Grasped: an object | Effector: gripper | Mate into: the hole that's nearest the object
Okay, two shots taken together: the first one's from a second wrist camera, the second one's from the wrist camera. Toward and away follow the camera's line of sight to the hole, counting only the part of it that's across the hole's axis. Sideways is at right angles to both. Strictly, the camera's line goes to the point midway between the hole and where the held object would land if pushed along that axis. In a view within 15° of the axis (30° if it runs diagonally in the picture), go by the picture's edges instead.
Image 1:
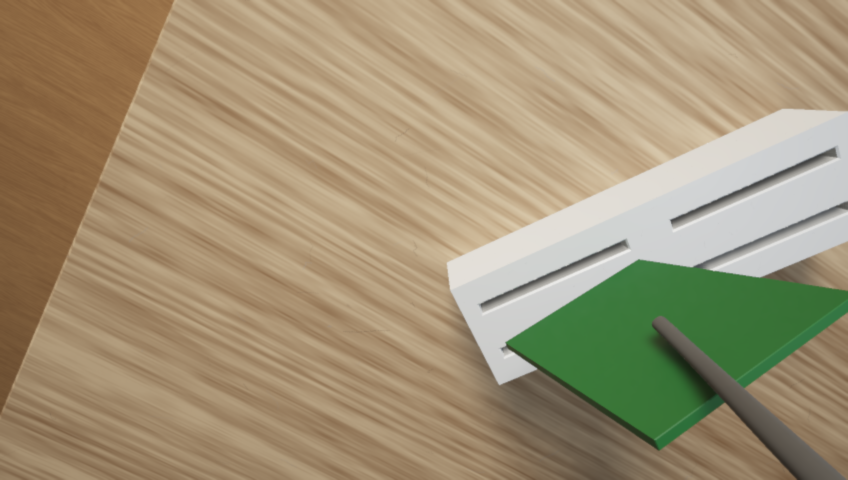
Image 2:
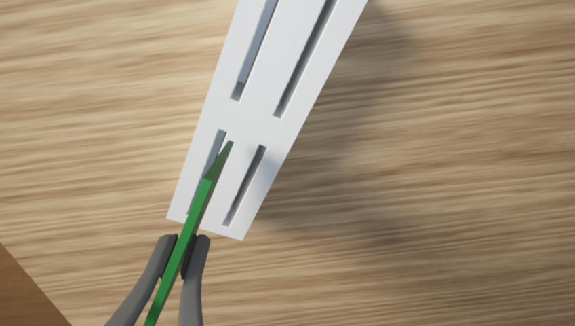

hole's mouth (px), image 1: x=552, y=277
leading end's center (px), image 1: x=575, y=302
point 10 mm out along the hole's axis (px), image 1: x=558, y=287
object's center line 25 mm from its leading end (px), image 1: x=616, y=316
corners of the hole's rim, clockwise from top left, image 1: x=478, y=305, x=625, y=240, x=629, y=249, x=482, y=313
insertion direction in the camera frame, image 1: [0.00, -0.30, 0.95]
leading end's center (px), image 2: x=209, y=194
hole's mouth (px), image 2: x=205, y=177
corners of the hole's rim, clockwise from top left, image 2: x=219, y=129, x=227, y=132, x=193, y=217, x=186, y=215
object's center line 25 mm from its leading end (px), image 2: x=200, y=211
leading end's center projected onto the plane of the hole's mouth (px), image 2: x=214, y=176
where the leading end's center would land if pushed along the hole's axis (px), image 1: x=562, y=284
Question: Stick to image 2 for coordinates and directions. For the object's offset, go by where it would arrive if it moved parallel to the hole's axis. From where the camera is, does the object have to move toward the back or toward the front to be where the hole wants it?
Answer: back
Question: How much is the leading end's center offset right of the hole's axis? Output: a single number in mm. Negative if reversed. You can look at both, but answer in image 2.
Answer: 5
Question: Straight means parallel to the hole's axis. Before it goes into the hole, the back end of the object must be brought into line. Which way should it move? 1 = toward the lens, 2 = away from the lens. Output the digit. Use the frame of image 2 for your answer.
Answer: 2
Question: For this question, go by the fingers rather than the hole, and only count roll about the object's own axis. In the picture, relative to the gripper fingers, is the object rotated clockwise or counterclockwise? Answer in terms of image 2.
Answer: It's rotated clockwise.
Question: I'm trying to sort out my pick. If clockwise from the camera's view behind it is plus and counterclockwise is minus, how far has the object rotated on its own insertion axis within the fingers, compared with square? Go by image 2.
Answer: 23°
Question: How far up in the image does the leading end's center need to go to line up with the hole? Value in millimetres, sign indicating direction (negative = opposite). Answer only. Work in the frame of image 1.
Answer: 3
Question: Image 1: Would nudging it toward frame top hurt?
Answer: No
